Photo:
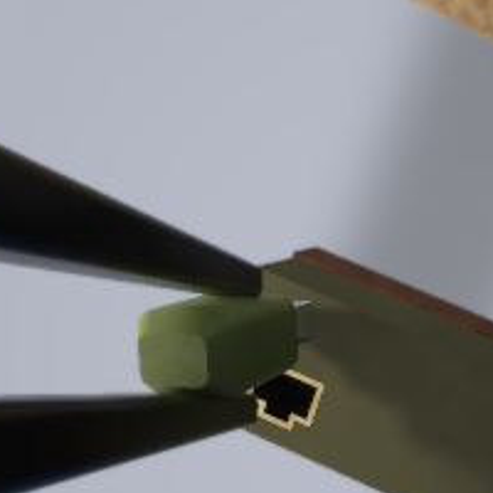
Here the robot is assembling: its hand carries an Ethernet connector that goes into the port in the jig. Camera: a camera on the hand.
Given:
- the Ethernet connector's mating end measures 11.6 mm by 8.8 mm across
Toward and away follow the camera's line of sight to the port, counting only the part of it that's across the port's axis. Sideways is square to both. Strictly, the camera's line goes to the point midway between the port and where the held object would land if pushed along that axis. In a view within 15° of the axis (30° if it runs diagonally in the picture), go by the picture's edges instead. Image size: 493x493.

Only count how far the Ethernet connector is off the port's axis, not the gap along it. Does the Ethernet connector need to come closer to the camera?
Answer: No.

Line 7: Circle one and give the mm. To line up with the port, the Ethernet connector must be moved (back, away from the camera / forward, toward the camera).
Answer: Back, away from the camera, 10.1 mm

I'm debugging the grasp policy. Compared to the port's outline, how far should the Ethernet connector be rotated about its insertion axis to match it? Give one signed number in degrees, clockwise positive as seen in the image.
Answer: 21°

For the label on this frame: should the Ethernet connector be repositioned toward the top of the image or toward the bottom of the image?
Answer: Bottom
